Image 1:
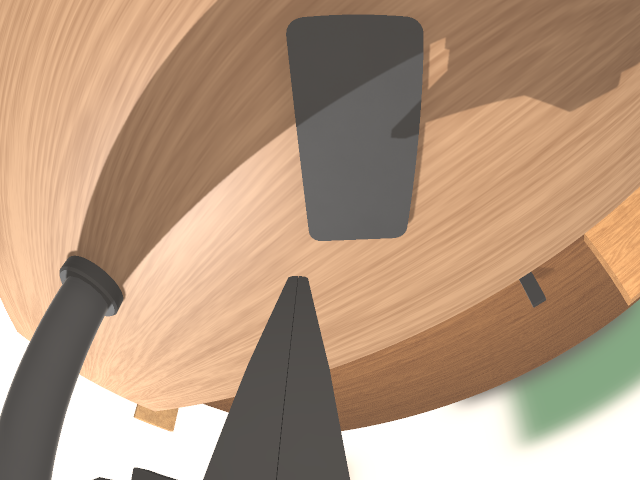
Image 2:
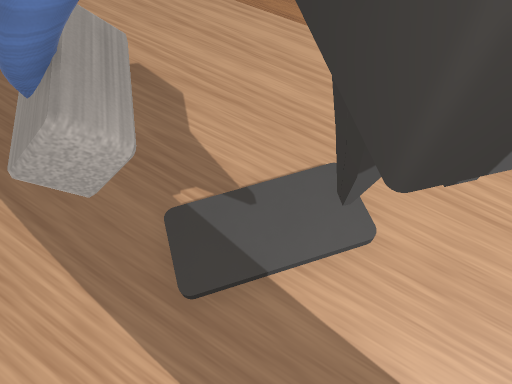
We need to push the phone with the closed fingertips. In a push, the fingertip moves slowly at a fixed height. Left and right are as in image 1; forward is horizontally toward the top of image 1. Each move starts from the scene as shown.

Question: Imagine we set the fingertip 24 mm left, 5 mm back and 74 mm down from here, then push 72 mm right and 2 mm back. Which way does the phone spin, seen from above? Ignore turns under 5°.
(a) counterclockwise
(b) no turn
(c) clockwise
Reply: a

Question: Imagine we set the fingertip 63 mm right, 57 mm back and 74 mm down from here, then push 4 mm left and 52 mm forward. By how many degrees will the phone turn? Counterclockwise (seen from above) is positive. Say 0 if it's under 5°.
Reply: 7

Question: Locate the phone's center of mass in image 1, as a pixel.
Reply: (358, 140)

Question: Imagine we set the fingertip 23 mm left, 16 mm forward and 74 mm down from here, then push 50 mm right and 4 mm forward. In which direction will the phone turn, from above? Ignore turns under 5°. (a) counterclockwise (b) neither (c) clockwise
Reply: a

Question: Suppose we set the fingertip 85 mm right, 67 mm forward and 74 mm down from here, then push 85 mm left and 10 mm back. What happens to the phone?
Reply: It slides, and turns counterclockwise by about 40° (seen from above).
